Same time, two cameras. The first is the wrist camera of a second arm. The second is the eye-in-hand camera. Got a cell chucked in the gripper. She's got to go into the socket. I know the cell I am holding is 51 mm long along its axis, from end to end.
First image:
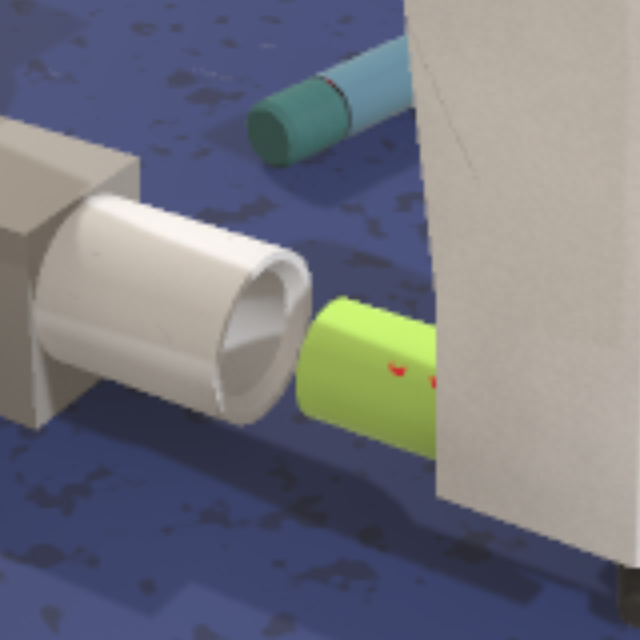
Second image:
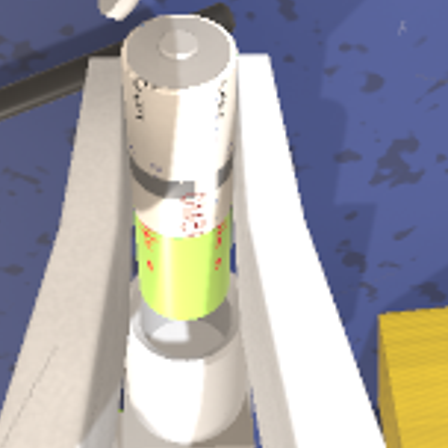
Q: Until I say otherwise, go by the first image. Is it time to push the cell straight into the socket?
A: Yes. It's lined up and straight, so slide it straight in.
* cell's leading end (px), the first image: [325, 356]
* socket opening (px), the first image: [264, 337]
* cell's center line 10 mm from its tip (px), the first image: [400, 381]
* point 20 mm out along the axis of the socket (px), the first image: [413, 388]
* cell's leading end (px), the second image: [184, 282]
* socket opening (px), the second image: [185, 309]
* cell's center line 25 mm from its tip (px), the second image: [182, 181]
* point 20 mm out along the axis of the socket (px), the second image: [184, 236]
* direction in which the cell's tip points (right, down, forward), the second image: [-0.03, 0.69, 0.73]
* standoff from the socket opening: 8.3 mm
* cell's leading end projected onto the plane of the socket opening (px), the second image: [185, 310]
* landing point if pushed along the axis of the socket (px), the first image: [265, 336]
